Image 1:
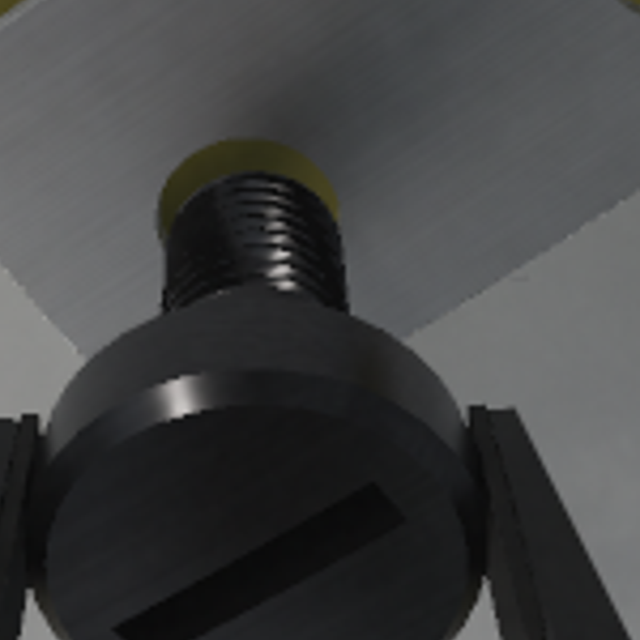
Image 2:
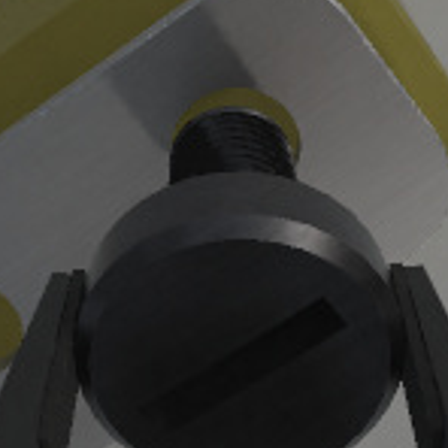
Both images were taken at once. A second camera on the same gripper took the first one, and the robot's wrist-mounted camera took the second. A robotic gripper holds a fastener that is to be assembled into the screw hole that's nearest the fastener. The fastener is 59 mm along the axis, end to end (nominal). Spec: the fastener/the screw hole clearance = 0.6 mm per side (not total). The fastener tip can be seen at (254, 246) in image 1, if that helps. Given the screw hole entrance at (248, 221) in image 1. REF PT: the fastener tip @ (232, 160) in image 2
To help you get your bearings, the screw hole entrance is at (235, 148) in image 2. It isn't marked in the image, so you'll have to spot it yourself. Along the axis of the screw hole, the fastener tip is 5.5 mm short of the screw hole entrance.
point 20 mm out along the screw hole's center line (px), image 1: (242, 307)
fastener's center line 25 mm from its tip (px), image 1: (255, 362)
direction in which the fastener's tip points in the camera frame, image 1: [-0.01, -0.27, 0.96]
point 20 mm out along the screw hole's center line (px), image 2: (242, 202)
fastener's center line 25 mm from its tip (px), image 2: (234, 233)
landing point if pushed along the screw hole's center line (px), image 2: (230, 147)
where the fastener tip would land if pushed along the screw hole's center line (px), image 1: (255, 224)

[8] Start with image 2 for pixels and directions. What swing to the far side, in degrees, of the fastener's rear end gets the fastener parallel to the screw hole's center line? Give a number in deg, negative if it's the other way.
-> 0

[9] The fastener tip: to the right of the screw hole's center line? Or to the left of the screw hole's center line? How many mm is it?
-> 0.8 mm left

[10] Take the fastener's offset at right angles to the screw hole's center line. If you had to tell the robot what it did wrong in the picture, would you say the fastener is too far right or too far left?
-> I'd say it's too far left.
